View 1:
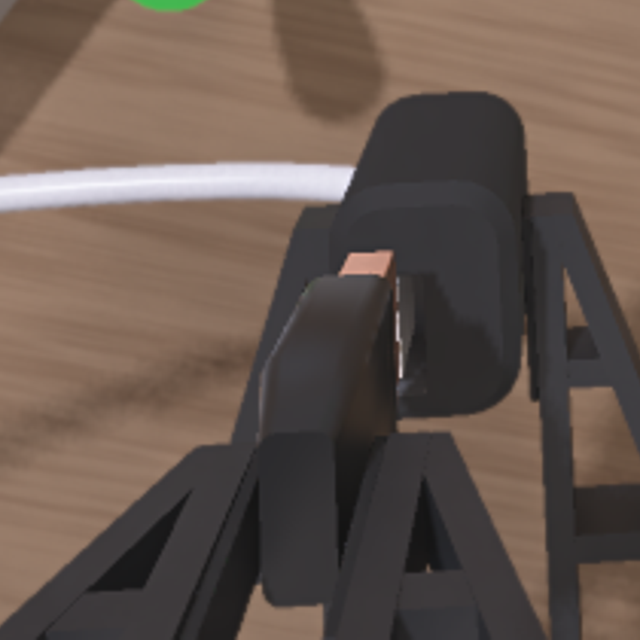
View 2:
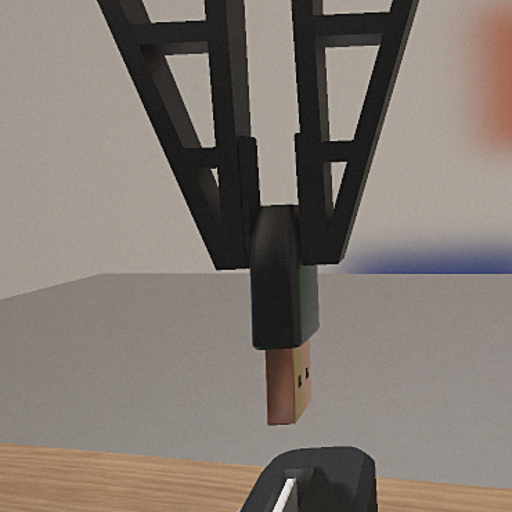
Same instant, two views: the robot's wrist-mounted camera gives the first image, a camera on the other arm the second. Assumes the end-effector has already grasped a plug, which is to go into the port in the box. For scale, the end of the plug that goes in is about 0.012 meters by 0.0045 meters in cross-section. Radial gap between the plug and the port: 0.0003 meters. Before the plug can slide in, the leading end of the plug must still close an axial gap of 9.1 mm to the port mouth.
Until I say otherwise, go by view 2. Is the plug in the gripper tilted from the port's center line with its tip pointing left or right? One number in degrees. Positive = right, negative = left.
-2

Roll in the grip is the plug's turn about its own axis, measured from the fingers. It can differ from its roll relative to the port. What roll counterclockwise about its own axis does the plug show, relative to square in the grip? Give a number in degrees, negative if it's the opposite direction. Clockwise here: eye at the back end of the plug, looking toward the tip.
0

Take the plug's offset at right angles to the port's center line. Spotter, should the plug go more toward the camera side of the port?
Yes

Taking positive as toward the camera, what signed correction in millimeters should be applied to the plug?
+6.9 mm

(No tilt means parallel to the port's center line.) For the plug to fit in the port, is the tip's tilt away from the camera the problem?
No
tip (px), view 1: (374, 315)
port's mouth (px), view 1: (400, 336)
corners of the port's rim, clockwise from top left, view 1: (372, 277), (422, 274), (428, 394), (379, 397)
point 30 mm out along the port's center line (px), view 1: (350, 534)
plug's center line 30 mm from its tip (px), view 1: (310, 487)
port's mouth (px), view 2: (290, 489)
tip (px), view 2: (290, 412)
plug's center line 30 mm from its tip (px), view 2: (284, 230)
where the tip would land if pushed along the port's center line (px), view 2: (294, 467)
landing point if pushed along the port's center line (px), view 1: (387, 270)
